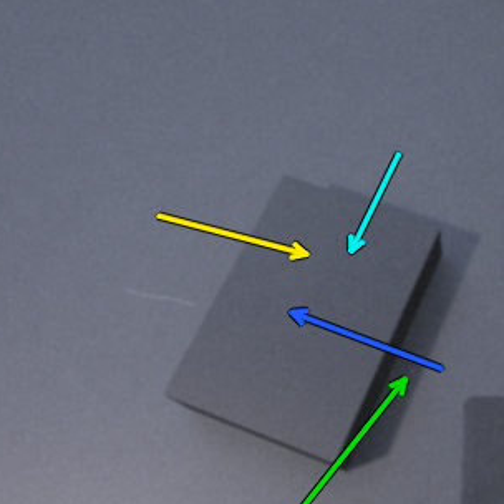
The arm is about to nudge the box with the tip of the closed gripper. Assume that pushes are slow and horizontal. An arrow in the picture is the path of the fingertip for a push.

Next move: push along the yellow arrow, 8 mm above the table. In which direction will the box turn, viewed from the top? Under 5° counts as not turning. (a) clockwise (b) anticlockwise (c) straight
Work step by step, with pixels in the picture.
The push goes from (159, 215) to (306, 254).
In the picture, it goes mostly right.
The center of mass is at (314, 318).
The push's line passes above the center of mass.
Pushing right, above the center of mass, turns it clockwise.
Answer: a
